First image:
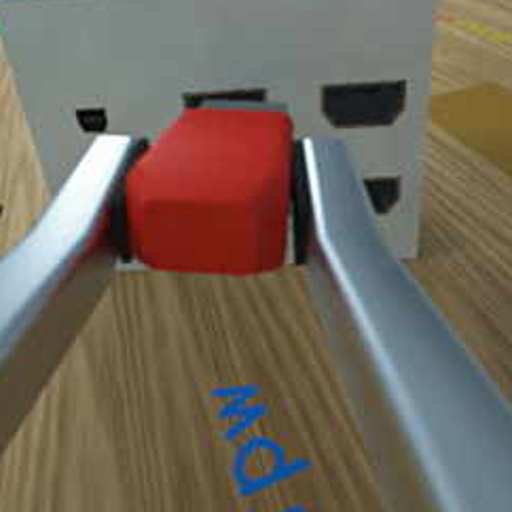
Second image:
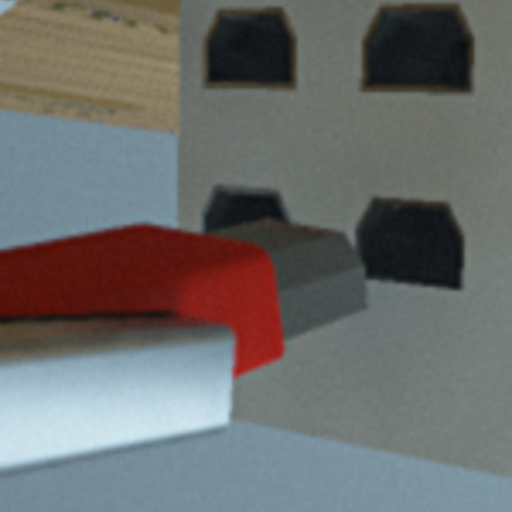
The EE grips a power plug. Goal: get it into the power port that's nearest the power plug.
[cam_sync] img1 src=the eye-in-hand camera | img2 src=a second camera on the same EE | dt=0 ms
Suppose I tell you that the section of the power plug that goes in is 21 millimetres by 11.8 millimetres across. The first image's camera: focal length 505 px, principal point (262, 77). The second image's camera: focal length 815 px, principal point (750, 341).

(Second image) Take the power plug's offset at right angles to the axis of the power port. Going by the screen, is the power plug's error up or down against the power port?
The error is down on the screen.

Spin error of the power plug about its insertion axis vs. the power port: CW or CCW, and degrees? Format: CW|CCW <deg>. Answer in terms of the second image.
CW 4

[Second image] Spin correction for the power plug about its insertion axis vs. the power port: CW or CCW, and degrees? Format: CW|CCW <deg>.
CCW 4

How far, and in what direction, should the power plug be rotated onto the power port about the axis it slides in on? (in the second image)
4 degrees counterclockwise

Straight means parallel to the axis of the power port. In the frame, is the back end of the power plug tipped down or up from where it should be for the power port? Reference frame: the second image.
down

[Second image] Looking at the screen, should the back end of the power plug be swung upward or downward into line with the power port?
upward

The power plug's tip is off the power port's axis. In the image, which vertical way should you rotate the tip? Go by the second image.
Down

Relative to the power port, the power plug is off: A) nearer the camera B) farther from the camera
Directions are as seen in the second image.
B

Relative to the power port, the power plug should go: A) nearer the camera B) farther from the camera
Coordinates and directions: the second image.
A

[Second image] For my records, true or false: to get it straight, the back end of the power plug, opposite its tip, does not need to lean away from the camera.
False

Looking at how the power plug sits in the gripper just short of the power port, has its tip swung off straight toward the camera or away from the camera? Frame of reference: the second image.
Its tip has swung 3° away from the camera.
